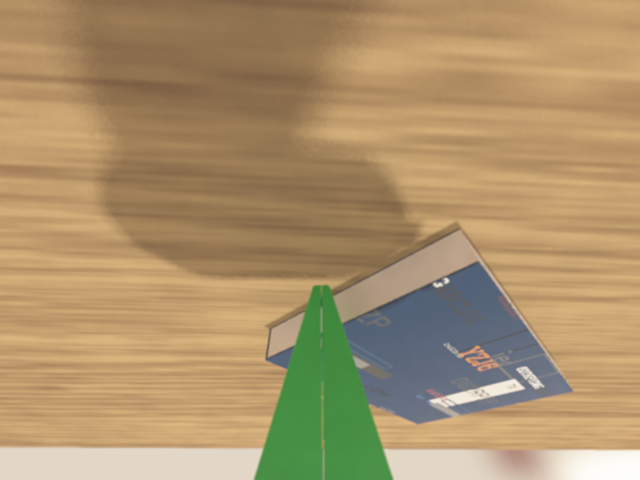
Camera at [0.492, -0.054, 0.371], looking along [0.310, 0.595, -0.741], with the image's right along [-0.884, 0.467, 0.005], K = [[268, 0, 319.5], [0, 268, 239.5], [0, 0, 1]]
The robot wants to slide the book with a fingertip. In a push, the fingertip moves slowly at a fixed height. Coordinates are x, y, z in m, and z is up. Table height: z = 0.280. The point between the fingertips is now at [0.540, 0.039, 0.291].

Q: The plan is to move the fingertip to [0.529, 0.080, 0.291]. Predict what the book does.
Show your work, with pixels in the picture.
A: The push goes from [321, 290] to [372, 323].
In the picture, it goes mostly right.
The center of mass is at [430, 362].
The push's line passes through the center of mass.
Pushing right, through the center of mass, slides it with almost no turn.
Answer: It slides along with almost no turn.
